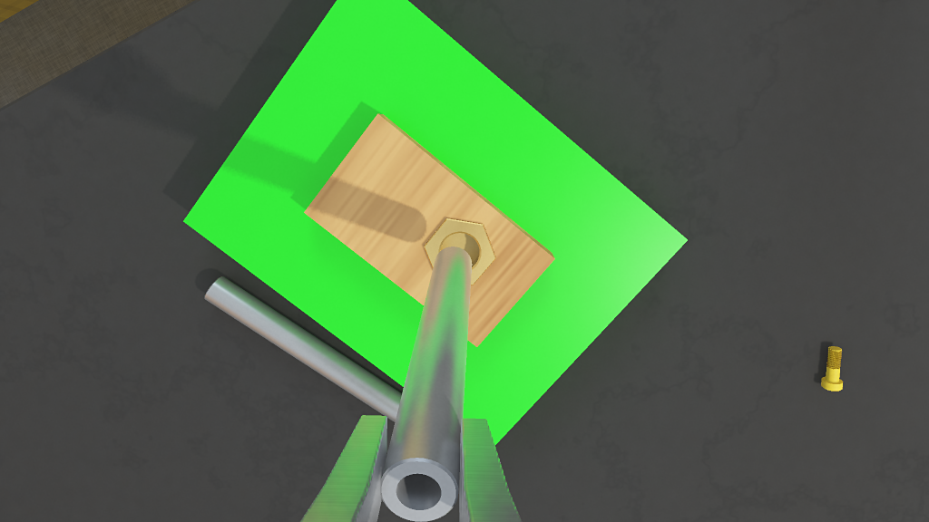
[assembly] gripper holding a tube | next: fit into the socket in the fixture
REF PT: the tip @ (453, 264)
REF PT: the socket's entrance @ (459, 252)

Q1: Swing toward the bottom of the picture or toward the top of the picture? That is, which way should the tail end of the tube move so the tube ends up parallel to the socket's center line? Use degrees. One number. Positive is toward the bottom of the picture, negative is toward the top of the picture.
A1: -6

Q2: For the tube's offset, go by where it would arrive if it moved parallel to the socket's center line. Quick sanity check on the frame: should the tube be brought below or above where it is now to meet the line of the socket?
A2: Below

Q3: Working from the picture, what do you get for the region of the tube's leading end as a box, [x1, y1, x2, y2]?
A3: [434, 246, 472, 281]

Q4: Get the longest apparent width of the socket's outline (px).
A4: 39 px

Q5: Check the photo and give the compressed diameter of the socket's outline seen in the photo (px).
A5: 38 px

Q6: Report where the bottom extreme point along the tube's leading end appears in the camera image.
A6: (453, 281)

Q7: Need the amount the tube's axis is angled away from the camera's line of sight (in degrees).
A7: 20 degrees

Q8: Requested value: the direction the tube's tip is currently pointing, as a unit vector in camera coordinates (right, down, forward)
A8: [0.03, -0.33, 0.94]

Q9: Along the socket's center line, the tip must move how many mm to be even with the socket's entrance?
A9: Can't tell exactly when looking along the axis: about 21 to 46 mm. A side view would settle it.

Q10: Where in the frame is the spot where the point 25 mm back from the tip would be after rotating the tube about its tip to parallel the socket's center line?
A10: (449, 281)

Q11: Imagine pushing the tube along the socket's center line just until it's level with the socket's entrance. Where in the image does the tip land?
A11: (456, 249)

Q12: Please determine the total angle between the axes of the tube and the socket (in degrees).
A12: 6 degrees
